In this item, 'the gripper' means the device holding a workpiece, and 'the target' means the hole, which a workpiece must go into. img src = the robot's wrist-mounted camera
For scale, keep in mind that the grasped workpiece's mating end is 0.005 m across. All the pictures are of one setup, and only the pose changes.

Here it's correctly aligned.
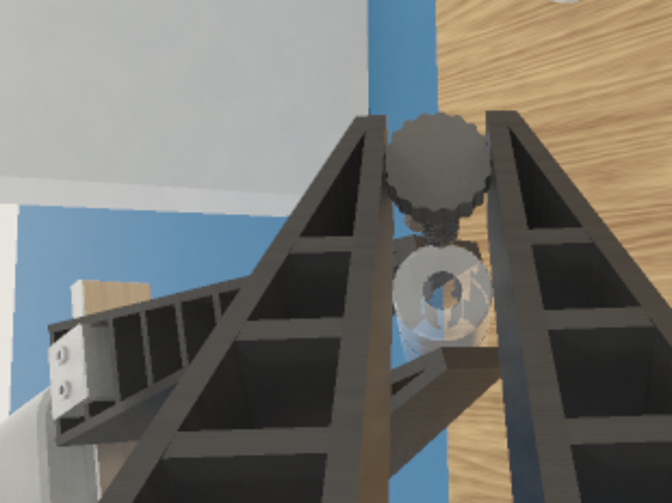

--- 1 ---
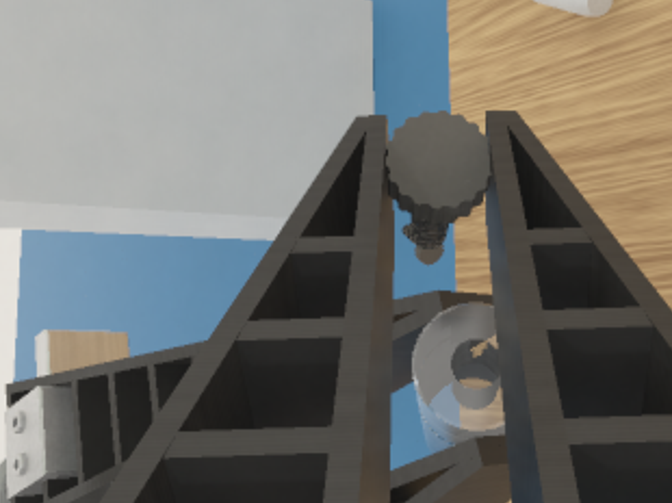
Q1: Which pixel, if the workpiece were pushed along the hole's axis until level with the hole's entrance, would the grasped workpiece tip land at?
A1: [428, 233]
